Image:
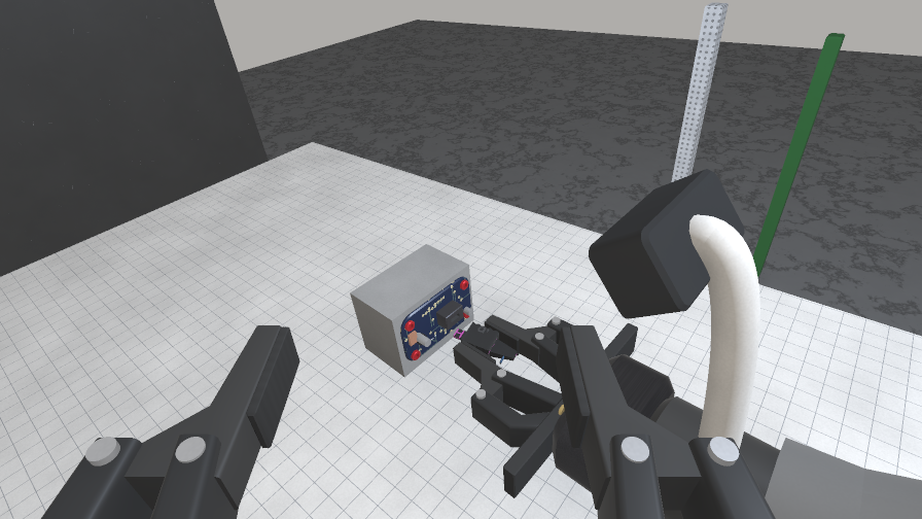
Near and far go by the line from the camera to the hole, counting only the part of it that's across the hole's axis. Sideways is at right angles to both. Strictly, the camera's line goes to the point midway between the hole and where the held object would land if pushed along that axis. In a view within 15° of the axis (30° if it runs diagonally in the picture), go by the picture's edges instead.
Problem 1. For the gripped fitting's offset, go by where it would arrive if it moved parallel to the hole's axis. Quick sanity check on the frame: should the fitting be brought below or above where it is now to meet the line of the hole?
Above

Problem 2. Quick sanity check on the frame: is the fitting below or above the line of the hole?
Below

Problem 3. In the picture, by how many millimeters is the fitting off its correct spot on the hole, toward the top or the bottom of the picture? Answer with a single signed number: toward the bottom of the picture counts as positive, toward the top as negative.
+7 mm

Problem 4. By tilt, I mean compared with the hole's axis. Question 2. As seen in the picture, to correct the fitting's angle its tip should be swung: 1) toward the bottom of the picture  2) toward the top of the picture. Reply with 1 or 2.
2

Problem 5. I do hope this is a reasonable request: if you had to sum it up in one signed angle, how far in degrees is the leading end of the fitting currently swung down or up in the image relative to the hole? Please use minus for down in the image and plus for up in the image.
-9°

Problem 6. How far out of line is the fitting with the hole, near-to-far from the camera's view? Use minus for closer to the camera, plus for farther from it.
-4 mm

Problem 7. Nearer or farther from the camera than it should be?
nearer

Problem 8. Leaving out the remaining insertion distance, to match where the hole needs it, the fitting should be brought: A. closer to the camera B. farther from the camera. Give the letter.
B

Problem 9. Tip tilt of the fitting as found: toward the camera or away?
As found, the tip is tilted 14° toward the camera.

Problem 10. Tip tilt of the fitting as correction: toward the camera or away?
As correction, the tip should be tilted 14° away from the camera.

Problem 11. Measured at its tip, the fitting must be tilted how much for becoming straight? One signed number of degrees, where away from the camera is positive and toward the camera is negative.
+14°
